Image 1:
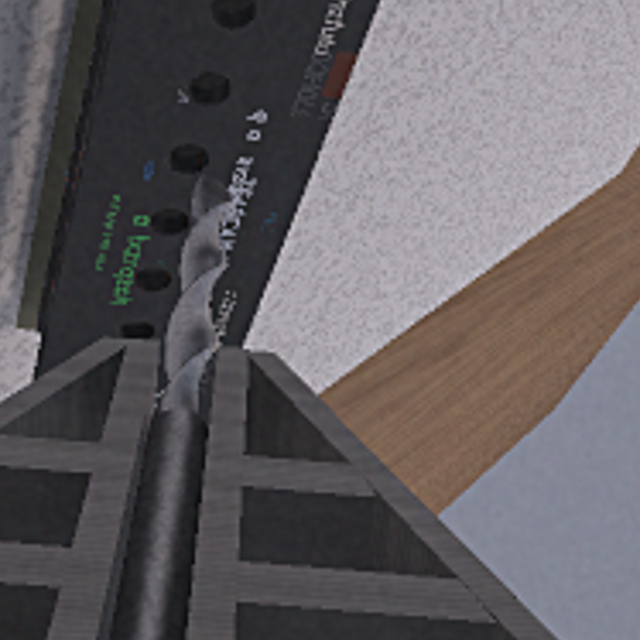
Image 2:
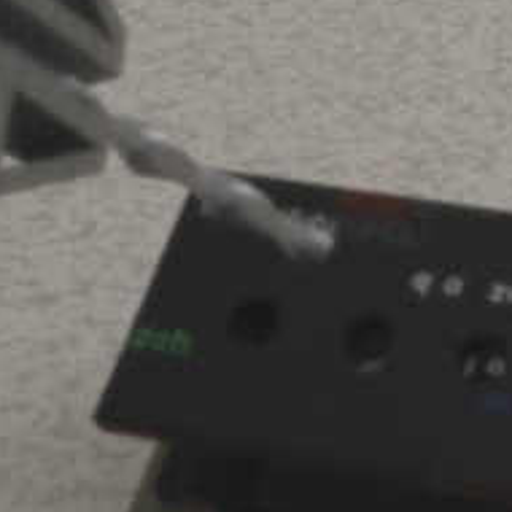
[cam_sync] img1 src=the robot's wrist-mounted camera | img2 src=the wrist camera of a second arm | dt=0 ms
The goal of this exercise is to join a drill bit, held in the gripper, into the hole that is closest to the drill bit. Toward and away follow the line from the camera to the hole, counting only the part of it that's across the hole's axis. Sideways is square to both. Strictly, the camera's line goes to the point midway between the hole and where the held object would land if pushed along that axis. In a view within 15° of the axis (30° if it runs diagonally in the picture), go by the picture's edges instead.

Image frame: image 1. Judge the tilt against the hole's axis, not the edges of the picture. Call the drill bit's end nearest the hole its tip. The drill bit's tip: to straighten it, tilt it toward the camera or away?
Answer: Toward, by 20°.
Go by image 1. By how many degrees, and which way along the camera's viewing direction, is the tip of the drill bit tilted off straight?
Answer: 20° away from the camera
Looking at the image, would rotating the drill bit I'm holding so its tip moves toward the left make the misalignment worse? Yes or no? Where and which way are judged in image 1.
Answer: No
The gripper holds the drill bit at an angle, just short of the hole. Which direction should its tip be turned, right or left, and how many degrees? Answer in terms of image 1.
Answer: Left, 6 degrees
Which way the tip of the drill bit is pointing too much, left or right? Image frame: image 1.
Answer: It points too much to the right.
